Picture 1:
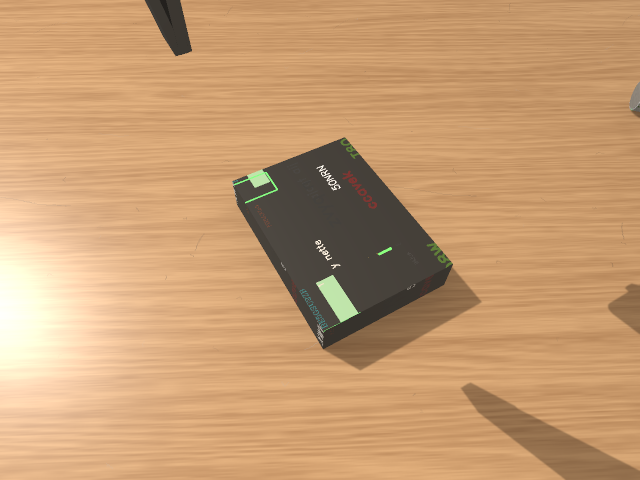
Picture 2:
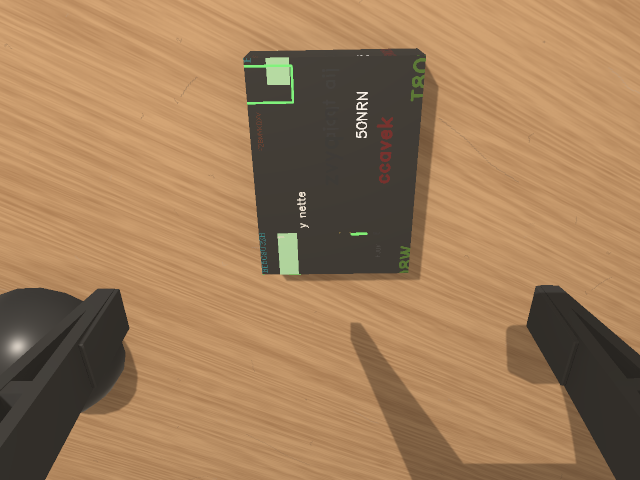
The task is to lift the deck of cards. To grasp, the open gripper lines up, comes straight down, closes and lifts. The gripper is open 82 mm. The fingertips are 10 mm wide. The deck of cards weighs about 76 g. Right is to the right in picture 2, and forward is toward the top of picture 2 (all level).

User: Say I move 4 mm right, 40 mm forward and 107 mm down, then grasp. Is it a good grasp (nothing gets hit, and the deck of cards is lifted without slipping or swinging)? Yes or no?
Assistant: No

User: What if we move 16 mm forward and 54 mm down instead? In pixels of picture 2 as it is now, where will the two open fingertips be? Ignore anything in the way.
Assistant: (182, 150) and (470, 147)

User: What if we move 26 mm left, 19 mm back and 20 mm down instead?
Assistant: (69, 321) and (385, 319)

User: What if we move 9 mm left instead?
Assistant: (82, 308) and (486, 305)

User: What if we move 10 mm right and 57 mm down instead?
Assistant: (224, 196) and (493, 193)

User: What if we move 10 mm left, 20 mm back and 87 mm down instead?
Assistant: (191, 212) and (406, 210)
